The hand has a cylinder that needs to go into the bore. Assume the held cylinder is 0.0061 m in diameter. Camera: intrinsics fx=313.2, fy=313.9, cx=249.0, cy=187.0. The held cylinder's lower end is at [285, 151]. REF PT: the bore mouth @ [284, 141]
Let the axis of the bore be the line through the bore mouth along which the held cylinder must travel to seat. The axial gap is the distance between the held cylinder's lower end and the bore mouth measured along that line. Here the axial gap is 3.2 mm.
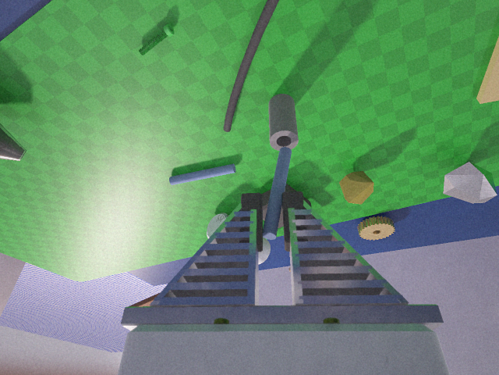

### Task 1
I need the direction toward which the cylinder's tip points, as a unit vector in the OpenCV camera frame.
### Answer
[0.21, -0.79, 0.57]
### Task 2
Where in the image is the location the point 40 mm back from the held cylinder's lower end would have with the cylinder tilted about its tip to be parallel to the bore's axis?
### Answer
[290, 220]
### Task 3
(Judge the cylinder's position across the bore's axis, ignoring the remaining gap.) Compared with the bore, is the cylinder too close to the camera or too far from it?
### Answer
Too far
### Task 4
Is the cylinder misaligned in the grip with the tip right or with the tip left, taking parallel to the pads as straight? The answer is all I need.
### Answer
Right
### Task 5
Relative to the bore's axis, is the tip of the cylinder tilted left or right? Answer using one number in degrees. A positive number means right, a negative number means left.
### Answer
11
